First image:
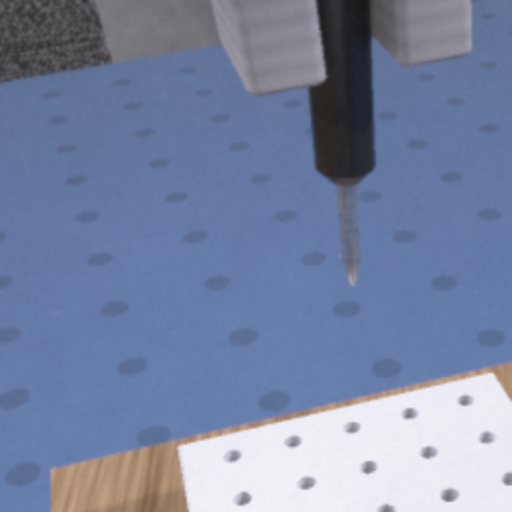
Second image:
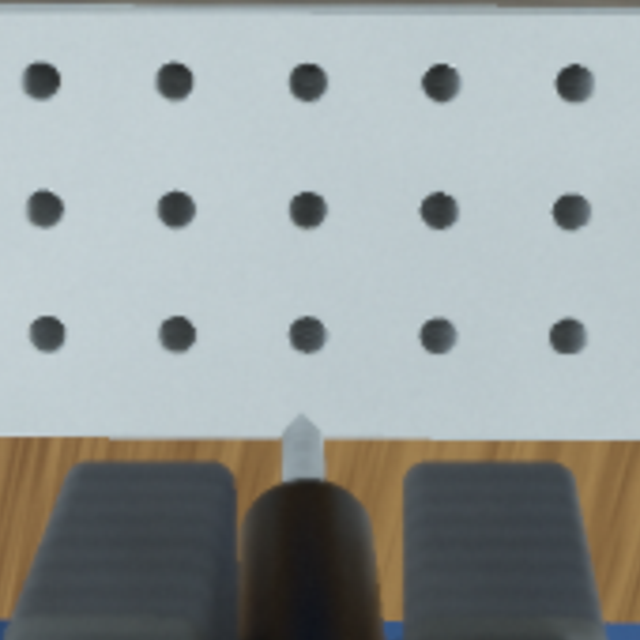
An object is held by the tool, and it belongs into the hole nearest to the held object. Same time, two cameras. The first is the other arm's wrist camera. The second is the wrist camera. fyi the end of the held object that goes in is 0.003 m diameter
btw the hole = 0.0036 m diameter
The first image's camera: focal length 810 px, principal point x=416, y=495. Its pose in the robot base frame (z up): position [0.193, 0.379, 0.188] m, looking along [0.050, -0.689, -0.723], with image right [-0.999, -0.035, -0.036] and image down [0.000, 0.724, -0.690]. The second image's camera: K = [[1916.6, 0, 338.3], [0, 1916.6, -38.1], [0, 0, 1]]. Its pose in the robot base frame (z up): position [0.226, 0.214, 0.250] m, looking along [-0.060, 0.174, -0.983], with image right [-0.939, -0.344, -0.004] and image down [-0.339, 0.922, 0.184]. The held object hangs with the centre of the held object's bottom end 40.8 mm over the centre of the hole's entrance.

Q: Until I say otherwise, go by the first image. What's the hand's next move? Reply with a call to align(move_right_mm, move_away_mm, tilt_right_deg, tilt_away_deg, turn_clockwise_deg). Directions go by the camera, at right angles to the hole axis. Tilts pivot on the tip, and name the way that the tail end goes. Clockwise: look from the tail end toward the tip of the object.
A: align(-0.7, 1.9, -2, 0, 0)
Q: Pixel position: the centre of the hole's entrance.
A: x=367, y=466
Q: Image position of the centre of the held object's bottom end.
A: x=352, y=285
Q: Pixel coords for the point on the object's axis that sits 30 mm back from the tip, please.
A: x=340, y=78
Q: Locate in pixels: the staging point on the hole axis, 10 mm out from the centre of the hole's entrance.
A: x=363, y=427
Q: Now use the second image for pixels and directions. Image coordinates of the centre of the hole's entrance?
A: x=307, y=210
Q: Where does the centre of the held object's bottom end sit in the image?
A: x=301, y=414
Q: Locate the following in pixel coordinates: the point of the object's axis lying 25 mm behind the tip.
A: x=308, y=591
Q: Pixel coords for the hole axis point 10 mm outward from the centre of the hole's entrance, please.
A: x=305, y=246
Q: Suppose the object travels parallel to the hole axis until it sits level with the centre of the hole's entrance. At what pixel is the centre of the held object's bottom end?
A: x=311, y=231
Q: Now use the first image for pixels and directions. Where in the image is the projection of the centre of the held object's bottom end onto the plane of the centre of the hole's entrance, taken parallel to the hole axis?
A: x=372, y=473
